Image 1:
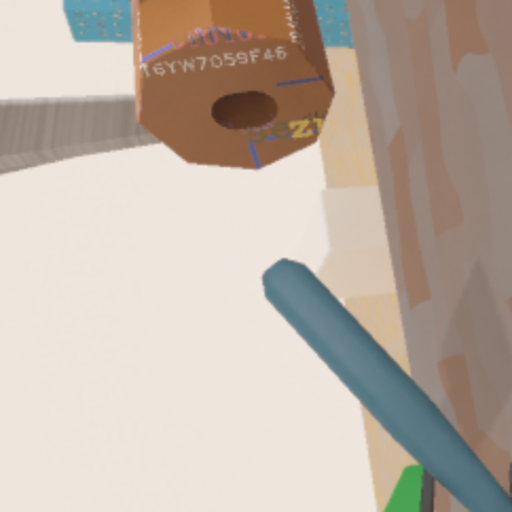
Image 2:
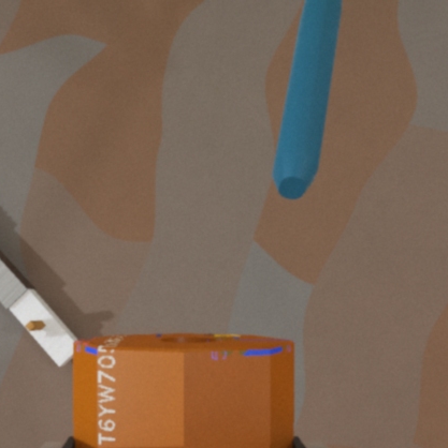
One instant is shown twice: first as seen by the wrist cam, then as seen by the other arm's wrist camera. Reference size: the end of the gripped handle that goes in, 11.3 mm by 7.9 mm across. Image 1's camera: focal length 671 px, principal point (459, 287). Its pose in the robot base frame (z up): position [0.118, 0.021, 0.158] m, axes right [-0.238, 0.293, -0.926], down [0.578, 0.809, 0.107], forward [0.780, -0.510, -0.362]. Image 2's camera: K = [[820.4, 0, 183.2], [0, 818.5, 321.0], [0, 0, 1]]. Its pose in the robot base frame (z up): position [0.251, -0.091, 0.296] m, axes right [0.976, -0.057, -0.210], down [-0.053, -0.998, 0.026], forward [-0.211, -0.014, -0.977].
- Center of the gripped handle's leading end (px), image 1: (273, 268)
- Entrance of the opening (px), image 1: (245, 110)
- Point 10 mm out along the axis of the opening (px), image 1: (250, 145)
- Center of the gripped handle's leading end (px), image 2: (292, 188)
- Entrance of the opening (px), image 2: (188, 339)
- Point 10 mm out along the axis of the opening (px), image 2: (188, 286)
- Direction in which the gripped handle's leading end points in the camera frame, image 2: [-0.19, 0.87, -0.46]
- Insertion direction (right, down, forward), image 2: [0.00, 1.00, 0.05]
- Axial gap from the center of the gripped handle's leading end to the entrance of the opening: 28.3 mm
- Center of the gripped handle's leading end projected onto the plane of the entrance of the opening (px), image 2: (291, 340)
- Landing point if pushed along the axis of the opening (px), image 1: (258, 169)
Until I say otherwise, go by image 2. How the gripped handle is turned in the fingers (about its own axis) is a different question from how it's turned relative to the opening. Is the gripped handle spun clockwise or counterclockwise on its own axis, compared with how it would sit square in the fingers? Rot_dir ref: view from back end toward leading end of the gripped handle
Clockwise
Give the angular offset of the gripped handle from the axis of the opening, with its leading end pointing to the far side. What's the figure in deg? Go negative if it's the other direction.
-31
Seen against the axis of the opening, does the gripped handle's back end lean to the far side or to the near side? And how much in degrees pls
31° to the far side
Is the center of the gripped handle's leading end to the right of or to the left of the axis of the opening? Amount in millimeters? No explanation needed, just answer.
19.2 mm right
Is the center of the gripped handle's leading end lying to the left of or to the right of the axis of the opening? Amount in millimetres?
19.2 mm right
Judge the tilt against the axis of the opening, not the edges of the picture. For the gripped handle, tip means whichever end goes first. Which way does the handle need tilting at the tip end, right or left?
Right
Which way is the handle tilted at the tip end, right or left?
Left
